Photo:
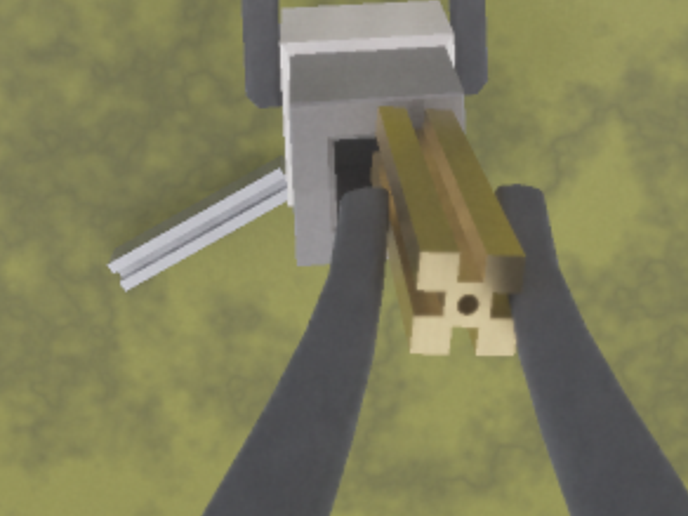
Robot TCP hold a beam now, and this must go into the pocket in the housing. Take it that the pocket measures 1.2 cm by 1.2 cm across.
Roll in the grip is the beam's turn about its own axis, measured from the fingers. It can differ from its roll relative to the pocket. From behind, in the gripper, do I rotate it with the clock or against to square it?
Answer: against
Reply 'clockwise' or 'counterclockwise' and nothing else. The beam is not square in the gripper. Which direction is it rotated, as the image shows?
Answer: clockwise
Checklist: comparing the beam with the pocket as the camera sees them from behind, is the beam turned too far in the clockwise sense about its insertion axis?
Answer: Yes
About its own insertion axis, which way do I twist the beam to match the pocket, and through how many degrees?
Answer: Counterclockwise, through 8 degrees.
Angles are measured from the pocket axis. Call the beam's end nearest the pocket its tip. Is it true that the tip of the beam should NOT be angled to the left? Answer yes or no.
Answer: yes
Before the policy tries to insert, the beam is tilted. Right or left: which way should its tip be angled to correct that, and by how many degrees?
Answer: Right, 2 degrees
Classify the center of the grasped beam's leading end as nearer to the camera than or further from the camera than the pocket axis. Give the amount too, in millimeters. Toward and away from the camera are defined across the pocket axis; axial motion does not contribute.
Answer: nearer, 4.9 mm
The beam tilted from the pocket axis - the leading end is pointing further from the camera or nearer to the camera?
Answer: further
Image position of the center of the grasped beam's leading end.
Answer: (411, 144)
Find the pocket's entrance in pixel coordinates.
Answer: (380, 181)
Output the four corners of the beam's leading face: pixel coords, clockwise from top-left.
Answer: (377, 105), (452, 110), (444, 181), (370, 178)
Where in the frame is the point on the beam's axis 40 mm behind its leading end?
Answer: (459, 280)
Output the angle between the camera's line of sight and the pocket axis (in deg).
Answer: 25°
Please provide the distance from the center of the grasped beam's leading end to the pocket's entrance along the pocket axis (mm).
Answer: 1.5 mm
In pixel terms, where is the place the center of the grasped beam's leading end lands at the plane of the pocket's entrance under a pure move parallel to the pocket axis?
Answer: (410, 139)
